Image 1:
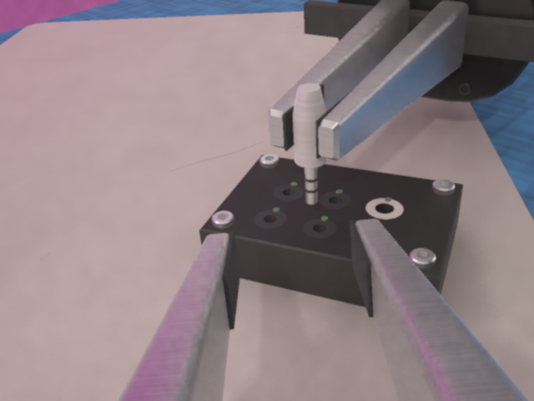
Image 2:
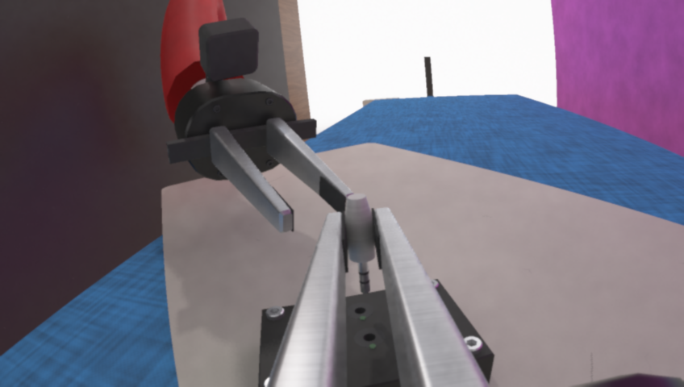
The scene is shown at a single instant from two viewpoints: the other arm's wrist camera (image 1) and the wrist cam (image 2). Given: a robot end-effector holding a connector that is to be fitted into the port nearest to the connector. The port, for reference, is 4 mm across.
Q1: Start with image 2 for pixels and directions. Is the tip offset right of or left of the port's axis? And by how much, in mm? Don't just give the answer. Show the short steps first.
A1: Tip at (365, 291), port at (360, 310)
Gap along the axis ≈ 8.1 mm
Pushed straight in, it lands at (367, 310)
Its miss has a component of 7.0 px right
Scale that way ≈ 2.81 px/mm
Offset = 7.0 / 2.81 = 2.5 mm
So: 2.5 mm right
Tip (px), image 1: (311, 202)
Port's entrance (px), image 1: (319, 228)
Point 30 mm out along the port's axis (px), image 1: (318, 135)
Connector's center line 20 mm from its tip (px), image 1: (310, 140)
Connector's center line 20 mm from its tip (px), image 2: (360, 240)
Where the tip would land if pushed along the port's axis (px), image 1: (312, 225)
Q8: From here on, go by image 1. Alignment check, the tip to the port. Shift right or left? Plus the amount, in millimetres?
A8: 2.1 mm right
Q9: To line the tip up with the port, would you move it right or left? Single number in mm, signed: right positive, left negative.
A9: 2.1
